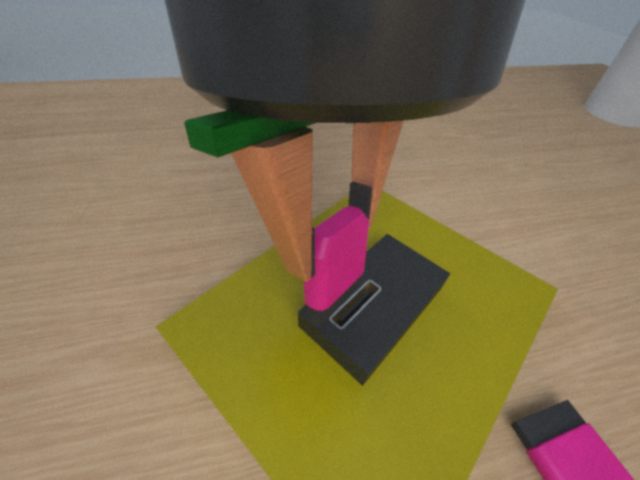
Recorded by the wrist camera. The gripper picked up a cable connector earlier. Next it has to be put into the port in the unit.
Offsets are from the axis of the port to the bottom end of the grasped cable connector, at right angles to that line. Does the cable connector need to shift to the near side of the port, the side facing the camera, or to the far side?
far
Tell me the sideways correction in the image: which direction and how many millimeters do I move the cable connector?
Right, 10.0 mm
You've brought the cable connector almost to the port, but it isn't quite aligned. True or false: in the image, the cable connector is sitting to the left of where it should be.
True
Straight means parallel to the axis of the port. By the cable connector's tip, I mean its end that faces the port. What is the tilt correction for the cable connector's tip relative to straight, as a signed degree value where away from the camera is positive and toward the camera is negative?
+10°
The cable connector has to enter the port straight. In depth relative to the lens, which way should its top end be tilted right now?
Toward the lens
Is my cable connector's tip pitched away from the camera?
No.
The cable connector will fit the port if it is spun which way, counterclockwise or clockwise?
clockwise
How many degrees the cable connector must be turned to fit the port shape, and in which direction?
5° clockwise
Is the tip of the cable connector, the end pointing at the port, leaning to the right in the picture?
Yes
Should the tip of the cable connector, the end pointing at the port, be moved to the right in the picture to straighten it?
No
